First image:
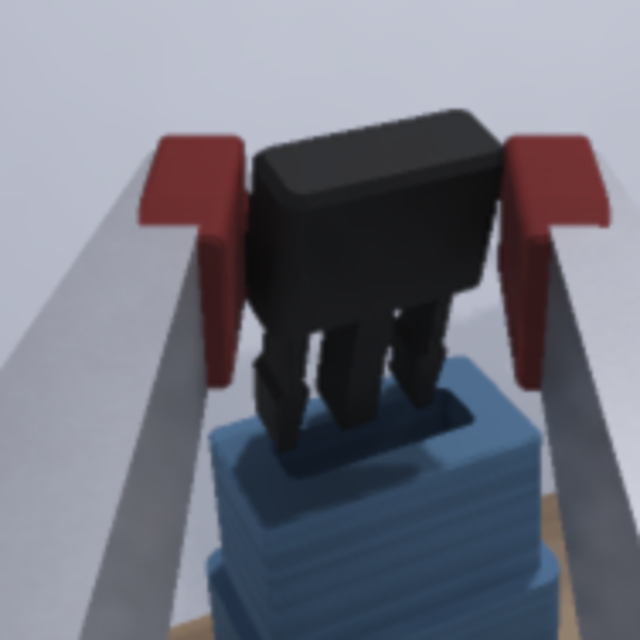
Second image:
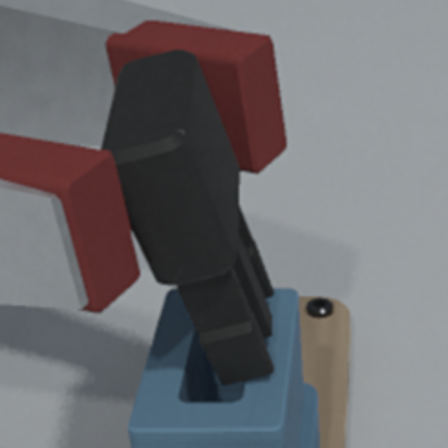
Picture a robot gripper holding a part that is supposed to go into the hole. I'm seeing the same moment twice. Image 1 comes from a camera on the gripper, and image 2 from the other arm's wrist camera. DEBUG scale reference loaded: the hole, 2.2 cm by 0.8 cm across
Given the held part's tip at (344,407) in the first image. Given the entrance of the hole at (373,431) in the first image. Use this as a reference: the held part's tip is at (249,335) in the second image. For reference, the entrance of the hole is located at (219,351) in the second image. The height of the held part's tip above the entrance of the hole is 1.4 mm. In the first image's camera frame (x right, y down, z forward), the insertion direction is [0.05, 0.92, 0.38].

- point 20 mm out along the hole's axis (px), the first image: (364,269)
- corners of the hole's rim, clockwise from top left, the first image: (265,440), (446,384), (480,422), (292,483)
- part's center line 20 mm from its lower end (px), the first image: (365,269)
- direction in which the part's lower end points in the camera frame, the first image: [-0.11, 0.82, 0.56]
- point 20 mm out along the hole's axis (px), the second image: (205,215)
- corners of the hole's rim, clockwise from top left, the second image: (199,306), (258,306), (242,402), (176,403)
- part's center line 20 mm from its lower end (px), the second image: (194,208)
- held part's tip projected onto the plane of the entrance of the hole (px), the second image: (249,344)
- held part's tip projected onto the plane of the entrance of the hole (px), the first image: (344,418)

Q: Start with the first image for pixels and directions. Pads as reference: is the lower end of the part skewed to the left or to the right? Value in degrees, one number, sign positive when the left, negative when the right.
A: +7

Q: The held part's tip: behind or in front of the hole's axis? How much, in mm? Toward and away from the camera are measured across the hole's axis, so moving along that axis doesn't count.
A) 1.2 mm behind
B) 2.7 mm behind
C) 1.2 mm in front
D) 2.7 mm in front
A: B

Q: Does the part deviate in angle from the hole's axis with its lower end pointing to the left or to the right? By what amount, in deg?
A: 9° left

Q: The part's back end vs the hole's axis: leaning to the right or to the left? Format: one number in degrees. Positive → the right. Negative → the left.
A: +9

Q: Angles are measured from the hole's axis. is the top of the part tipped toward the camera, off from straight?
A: yes

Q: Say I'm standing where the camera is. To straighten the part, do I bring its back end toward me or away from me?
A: Away

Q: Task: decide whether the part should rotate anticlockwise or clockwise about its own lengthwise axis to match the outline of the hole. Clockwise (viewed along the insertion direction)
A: clockwise

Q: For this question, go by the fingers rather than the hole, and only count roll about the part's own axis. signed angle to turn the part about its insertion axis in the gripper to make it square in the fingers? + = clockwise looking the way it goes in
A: +28°

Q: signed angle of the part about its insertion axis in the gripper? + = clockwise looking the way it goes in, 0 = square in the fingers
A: -28°

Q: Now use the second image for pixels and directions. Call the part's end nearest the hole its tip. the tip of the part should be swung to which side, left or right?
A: left
